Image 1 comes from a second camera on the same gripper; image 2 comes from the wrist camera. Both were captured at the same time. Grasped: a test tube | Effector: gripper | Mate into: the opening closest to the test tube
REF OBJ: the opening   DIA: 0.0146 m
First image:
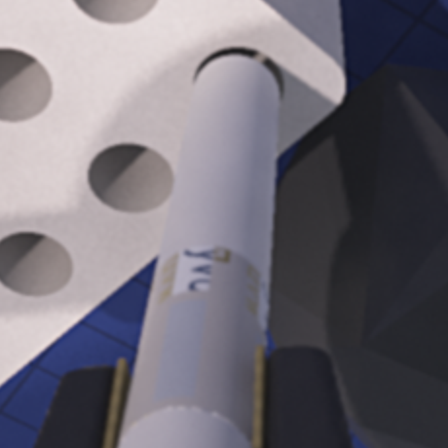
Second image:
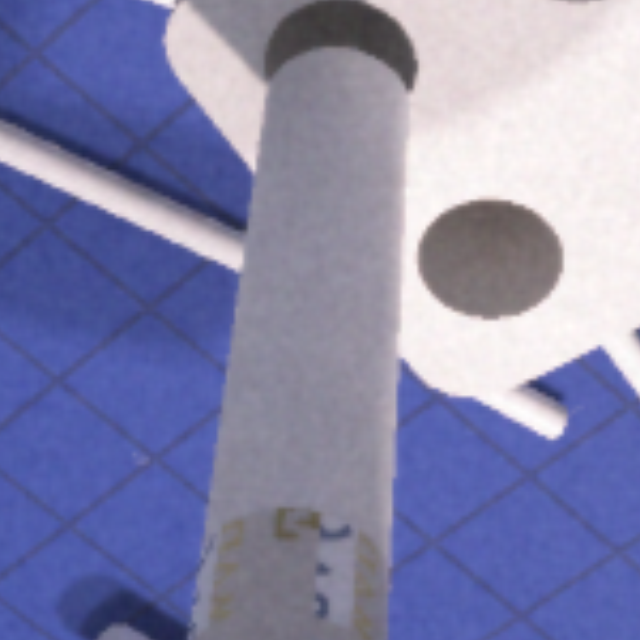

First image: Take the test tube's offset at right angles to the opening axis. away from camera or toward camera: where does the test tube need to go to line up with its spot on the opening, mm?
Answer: away from camera, 1.2 mm
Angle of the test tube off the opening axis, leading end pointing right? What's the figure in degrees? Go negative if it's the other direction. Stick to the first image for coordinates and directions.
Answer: 2
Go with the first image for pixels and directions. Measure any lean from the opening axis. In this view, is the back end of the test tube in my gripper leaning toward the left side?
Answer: Yes
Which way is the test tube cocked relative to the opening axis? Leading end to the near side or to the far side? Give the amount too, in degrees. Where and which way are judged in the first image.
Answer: Far side, 9°
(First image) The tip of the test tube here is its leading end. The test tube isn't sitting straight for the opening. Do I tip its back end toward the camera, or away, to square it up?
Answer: Away
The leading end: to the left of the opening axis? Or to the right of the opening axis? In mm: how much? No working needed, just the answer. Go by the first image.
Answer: Left, 0.3 mm
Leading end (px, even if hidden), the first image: (236, 92)
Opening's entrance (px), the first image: (238, 85)
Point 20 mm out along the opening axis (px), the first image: (233, 169)
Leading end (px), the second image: (338, 97)
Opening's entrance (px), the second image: (340, 65)
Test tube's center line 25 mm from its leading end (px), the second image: (319, 300)
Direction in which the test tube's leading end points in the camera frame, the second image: [0.08, -0.55, 0.83]
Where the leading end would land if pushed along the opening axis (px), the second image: (340, 76)
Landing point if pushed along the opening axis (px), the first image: (237, 78)
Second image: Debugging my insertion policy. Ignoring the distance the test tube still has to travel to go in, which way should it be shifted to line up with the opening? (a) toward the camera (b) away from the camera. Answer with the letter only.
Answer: a
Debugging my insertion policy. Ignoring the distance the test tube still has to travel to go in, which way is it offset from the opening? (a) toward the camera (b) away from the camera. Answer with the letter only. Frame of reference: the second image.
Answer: b
